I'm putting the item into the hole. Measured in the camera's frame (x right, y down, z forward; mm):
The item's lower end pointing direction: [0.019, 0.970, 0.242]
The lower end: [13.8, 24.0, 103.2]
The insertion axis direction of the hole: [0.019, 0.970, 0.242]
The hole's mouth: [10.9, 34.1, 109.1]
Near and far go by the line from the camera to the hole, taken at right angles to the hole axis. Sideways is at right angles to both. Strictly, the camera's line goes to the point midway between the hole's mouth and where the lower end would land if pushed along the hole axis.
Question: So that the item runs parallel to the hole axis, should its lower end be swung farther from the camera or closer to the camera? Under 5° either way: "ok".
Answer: ok

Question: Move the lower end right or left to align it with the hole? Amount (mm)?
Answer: Left, 3.4 mm

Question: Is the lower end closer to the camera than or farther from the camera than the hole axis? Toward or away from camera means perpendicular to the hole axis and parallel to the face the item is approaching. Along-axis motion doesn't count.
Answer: Closer
